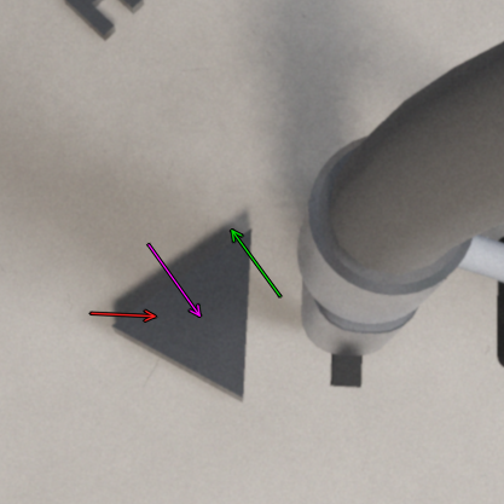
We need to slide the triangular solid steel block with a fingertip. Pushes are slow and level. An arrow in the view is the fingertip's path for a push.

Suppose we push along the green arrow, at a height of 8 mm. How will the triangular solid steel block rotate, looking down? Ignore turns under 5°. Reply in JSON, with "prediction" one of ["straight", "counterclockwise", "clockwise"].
{"prediction": "counterclockwise"}
